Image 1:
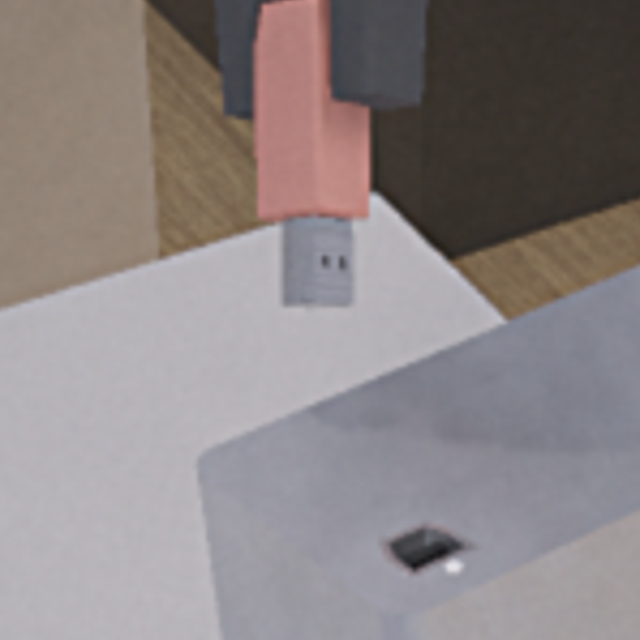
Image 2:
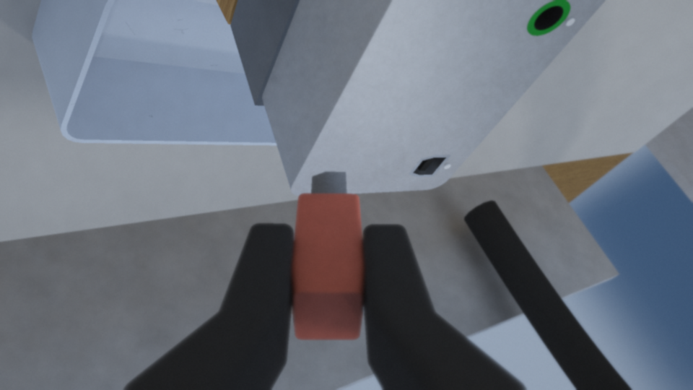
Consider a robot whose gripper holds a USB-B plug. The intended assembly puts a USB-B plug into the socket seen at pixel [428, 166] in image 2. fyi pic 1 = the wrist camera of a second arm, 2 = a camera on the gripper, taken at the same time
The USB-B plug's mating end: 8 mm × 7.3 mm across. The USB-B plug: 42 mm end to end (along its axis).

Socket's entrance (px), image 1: (423, 547)
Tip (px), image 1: (315, 305)
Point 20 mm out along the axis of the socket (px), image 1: (410, 413)
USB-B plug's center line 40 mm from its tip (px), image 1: (311, 17)
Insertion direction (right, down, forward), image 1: [0.09, 0.83, 0.55]
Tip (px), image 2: (328, 187)
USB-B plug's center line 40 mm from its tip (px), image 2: (327, 309)
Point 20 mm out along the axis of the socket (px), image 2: (456, 226)
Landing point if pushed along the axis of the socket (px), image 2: (311, 137)
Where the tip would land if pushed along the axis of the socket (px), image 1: (324, 391)
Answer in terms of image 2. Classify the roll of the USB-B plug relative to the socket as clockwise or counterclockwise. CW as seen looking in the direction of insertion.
Counterclockwise
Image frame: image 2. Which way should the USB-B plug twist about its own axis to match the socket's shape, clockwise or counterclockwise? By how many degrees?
Clockwise, 17 deg
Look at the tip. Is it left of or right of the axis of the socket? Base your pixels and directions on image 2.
Left
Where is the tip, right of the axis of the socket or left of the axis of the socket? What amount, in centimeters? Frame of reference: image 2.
Left, 2.5 cm
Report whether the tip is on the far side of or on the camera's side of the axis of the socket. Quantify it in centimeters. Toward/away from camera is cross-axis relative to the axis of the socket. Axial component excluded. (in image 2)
Camera's side, 3.5 cm
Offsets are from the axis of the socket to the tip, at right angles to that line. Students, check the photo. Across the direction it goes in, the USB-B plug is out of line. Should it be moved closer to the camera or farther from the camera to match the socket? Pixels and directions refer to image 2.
Farther
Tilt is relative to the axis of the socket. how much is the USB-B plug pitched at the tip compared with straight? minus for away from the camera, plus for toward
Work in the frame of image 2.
-33°
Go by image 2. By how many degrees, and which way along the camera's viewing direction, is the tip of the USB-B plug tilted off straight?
33° away from the camera
